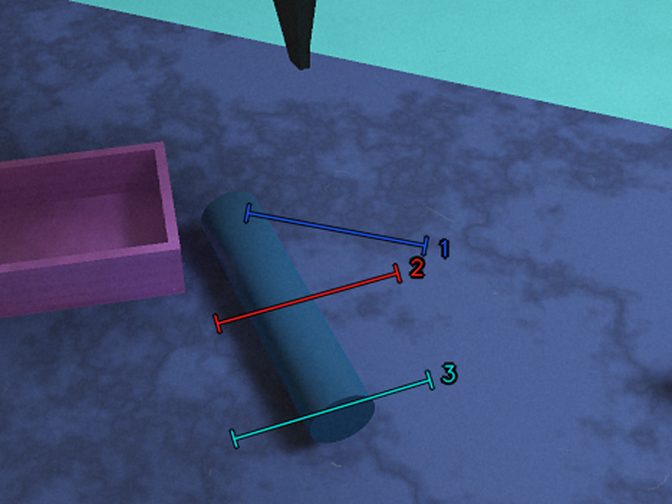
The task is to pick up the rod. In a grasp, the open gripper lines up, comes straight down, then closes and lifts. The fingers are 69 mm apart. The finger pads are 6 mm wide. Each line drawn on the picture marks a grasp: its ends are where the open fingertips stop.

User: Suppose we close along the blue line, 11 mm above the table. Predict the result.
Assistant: A finger hits the rod on the way in.
